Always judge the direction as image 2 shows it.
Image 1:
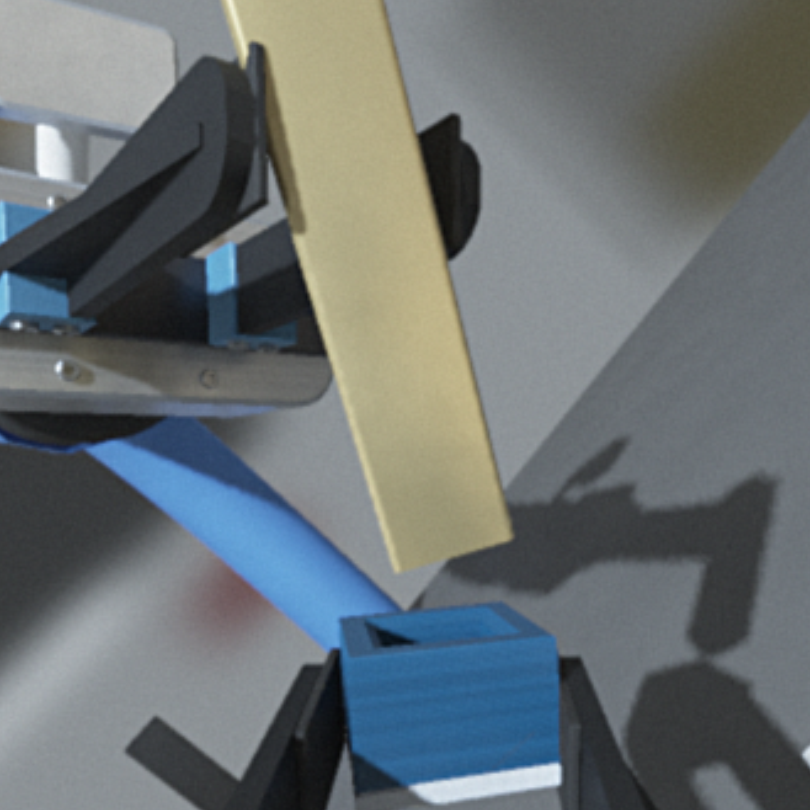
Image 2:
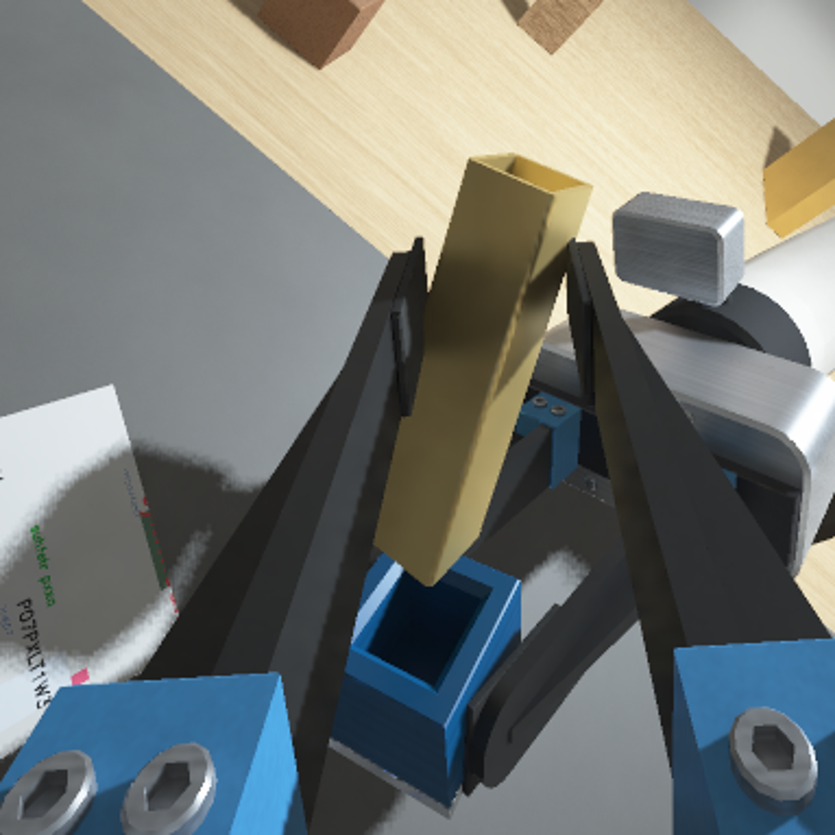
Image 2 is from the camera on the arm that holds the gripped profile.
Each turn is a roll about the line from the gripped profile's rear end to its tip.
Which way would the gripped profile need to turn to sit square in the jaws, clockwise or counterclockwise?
counterclockwise
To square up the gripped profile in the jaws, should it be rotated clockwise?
no
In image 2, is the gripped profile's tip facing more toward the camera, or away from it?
away
